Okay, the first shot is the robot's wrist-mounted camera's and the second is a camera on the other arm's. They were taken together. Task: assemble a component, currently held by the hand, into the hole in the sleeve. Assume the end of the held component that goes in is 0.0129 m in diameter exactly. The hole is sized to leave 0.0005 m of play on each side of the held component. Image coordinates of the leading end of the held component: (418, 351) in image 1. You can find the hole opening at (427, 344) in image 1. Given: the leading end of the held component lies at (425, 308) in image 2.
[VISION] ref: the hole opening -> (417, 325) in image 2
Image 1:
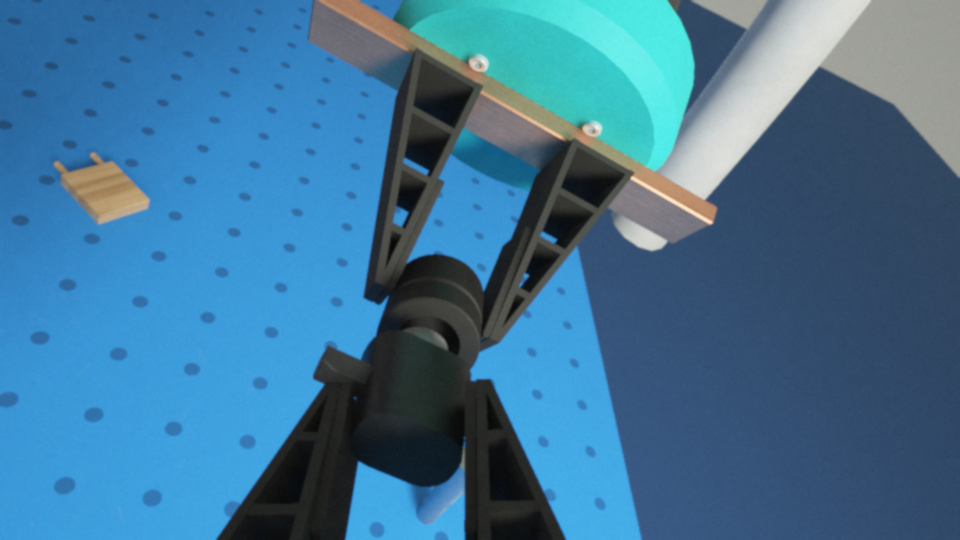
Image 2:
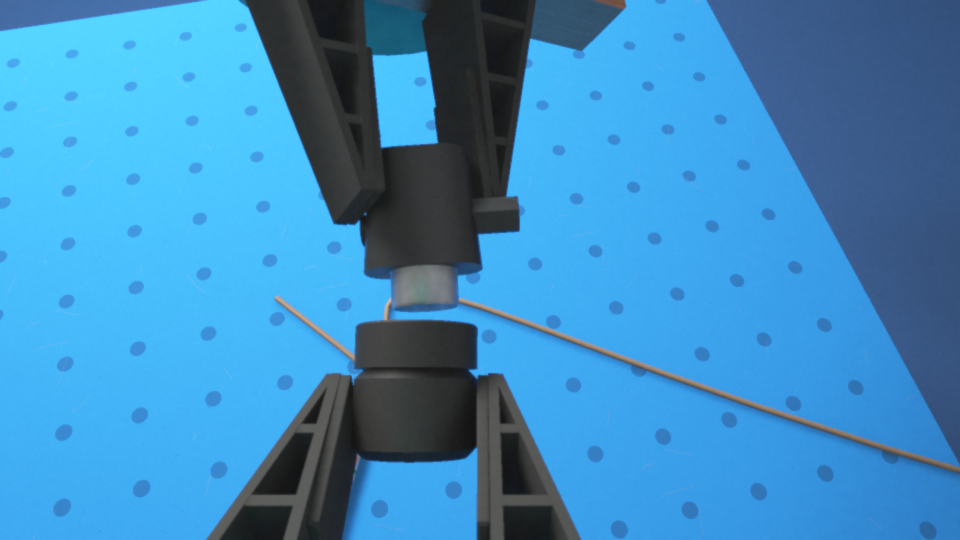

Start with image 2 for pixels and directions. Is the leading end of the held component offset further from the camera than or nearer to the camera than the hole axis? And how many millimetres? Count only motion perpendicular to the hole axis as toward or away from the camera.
0.3 mm further
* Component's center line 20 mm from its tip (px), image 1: (411, 412)
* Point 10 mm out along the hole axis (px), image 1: (422, 370)
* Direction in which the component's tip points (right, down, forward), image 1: [-0.01, -0.46, 0.89]
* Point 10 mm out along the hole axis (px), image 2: (418, 273)
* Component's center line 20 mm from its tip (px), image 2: (420, 206)
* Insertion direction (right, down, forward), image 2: [0.00, 0.98, -0.18]
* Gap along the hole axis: 3.4 mm
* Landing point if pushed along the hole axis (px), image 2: (425, 325)
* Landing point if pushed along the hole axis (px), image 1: (420, 342)
